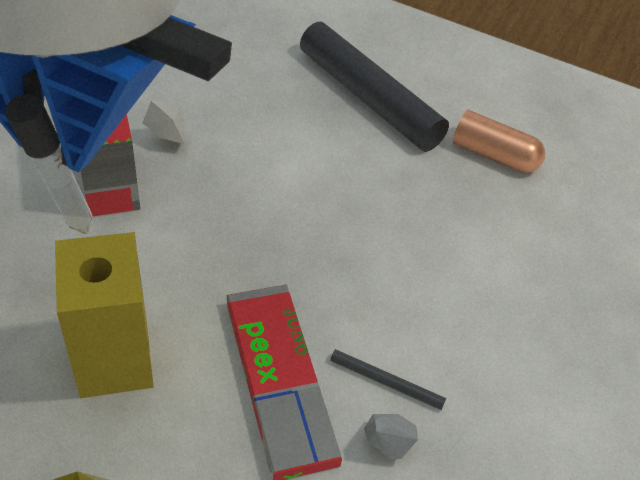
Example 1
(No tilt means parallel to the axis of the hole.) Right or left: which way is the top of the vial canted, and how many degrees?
Left, 9 degrees
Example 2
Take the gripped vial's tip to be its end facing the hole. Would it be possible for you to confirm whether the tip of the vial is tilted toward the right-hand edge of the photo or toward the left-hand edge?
It is tilted toward the right-hand edge.
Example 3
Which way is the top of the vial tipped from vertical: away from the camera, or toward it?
toward
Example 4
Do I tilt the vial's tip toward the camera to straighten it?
Yes.
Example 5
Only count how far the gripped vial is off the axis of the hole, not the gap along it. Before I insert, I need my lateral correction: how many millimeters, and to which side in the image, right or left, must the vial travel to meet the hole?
1 mm, right
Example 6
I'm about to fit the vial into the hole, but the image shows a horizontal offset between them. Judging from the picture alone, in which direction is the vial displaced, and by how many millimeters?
Left, 1 mm.
